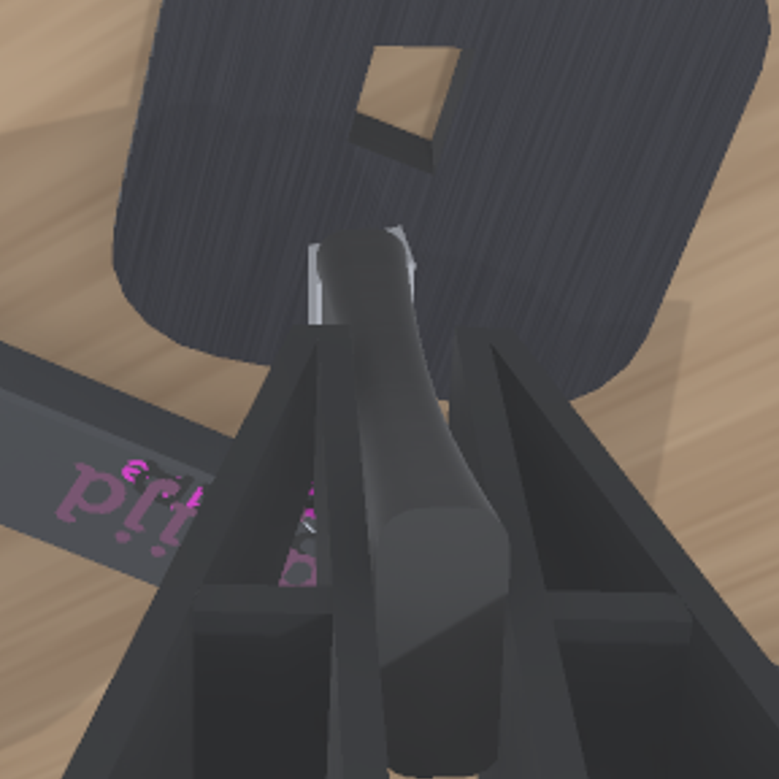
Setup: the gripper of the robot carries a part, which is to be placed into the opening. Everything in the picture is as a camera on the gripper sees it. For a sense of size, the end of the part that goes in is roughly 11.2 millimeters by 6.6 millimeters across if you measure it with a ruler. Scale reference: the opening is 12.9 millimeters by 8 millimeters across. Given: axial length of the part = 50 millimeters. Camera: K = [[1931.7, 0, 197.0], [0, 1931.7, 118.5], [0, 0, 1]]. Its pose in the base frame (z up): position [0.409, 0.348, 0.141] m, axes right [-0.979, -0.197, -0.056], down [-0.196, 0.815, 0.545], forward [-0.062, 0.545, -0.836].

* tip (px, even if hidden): (353, 298)
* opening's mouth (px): (407, 103)
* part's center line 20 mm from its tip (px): (380, 405)
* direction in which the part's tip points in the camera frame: [-0.01, -0.24, 0.97]
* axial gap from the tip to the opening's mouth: 24.9 mm
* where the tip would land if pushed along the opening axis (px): (350, 111)
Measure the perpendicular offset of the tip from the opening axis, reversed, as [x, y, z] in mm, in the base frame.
[-4.4, -1.9, 0.0]
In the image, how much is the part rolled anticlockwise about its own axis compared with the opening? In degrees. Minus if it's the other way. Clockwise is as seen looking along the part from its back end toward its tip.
12.8
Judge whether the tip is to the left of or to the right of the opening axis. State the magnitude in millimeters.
left, 4.8 mm
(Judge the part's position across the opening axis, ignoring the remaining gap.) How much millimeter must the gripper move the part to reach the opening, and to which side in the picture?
4.8 mm to the right
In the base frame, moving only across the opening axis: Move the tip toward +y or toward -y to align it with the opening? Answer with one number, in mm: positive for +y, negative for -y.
-1.9
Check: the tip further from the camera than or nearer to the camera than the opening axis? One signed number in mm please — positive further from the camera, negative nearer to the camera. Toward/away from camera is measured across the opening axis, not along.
0.5
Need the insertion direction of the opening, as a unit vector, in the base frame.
[0.00, 0.00, -1.00]
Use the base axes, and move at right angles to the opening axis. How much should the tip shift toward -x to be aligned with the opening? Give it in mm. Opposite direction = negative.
4.4
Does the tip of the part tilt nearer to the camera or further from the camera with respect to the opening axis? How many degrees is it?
further, 18.8 deg
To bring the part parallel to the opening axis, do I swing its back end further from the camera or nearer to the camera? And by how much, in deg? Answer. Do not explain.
further, 18.8 deg
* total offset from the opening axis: 4.8 mm
